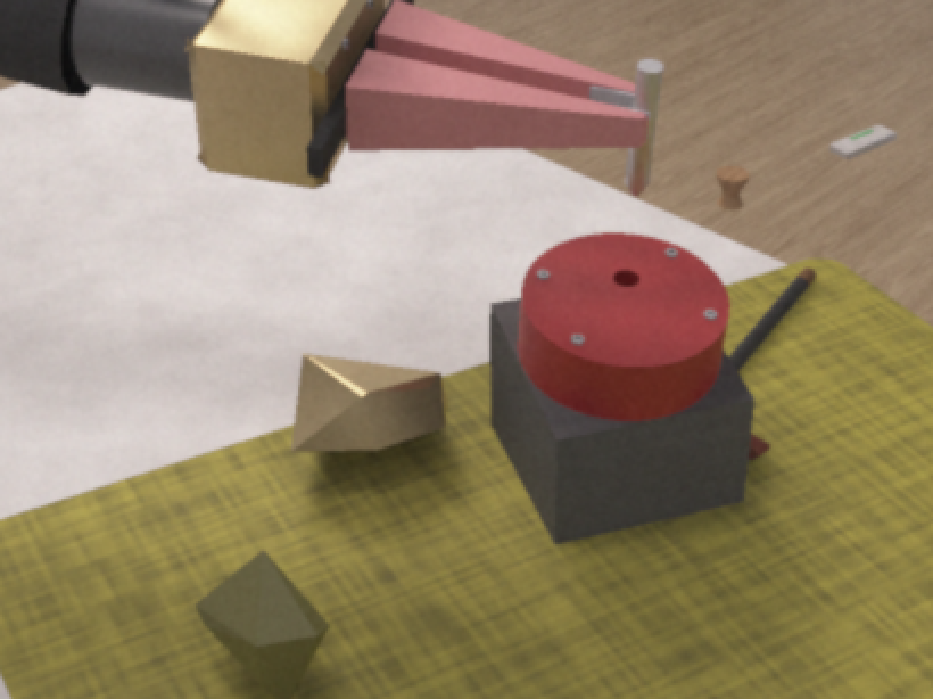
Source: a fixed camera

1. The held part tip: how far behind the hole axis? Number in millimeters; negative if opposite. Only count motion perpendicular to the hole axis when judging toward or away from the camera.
+0.5
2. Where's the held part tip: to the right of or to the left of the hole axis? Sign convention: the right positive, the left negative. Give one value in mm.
-0.3
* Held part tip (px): [635, 194]
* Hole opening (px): [626, 278]
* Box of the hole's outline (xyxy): [612, 269, 640, 287]
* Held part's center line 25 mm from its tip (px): [641, 143]
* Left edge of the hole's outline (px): [612, 276]
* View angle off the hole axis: 51.4 degrees
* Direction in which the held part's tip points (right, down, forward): [-0.09, 0.74, 0.67]
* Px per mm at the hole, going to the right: 2.3
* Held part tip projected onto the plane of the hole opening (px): [625, 277]
